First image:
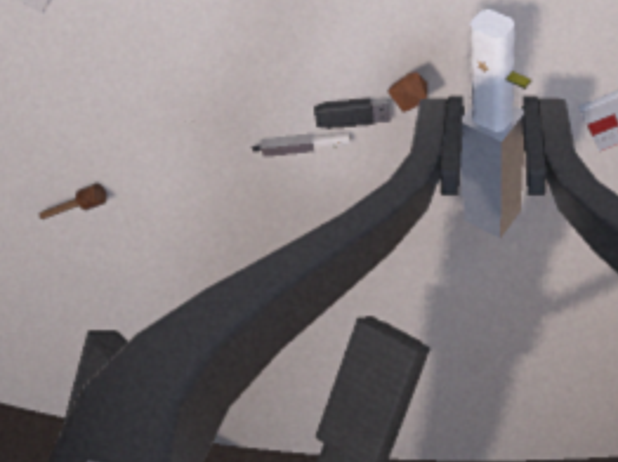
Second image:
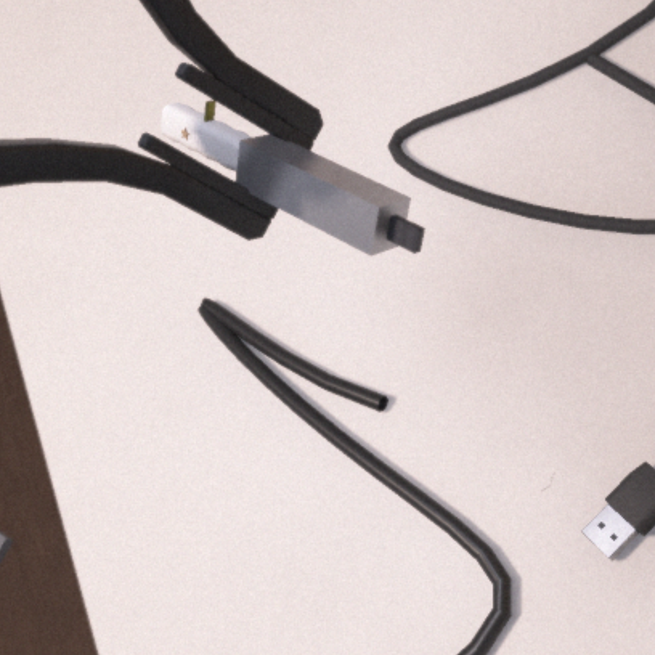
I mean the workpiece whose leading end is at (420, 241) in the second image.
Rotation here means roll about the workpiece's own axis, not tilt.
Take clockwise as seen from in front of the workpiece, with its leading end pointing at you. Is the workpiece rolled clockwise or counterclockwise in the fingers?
counterclockwise
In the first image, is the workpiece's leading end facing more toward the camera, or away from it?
away
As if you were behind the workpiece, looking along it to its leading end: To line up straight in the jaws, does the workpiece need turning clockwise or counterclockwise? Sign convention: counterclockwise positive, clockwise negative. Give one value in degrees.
32
